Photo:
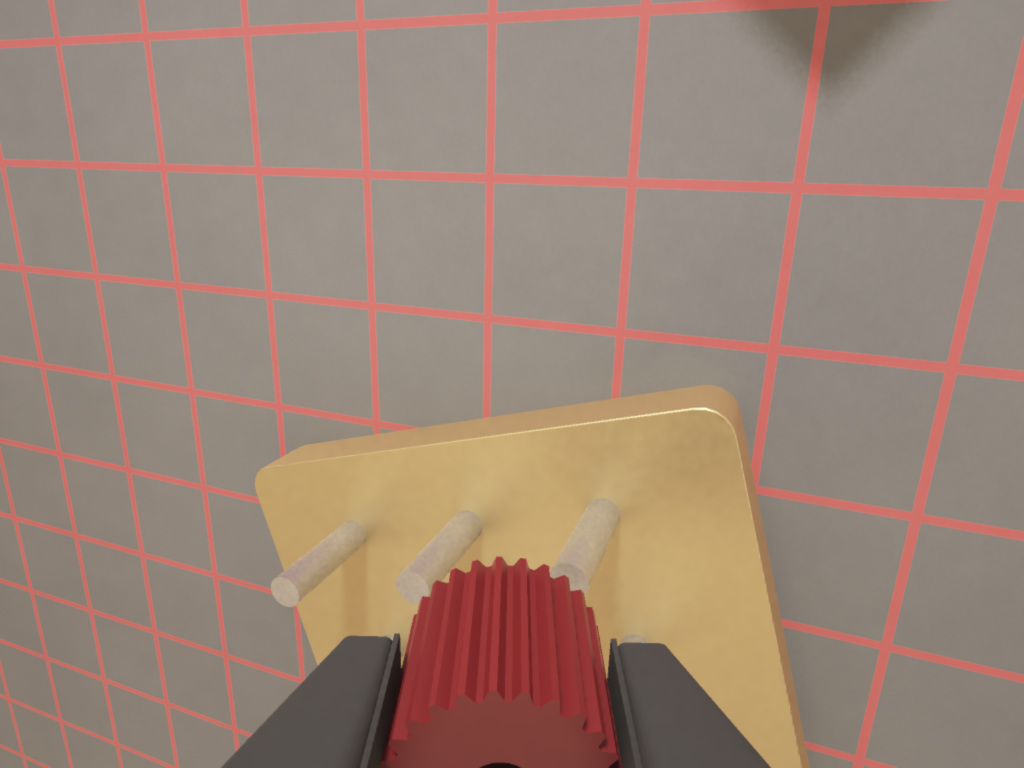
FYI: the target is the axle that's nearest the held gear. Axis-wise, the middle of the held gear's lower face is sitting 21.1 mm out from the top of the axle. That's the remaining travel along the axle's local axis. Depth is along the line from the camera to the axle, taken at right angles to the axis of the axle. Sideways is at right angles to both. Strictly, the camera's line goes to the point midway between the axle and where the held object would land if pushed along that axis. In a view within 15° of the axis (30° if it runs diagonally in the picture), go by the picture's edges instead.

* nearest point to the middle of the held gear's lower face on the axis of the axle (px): [525, 665]
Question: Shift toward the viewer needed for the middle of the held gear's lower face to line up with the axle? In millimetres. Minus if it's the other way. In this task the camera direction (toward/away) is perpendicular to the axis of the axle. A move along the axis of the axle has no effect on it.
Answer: -2
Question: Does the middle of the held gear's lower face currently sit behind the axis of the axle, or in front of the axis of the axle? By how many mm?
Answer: 2 mm in front
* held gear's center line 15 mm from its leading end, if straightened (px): [457, 716]
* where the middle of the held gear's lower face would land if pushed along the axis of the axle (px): [551, 558]
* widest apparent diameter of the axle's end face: 42 px
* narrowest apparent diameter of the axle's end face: 34 px
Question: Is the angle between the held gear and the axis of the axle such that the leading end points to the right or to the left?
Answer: left
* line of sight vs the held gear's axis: 39°
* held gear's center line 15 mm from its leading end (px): [502, 725]
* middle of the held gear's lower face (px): [504, 637]
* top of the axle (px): [568, 582]
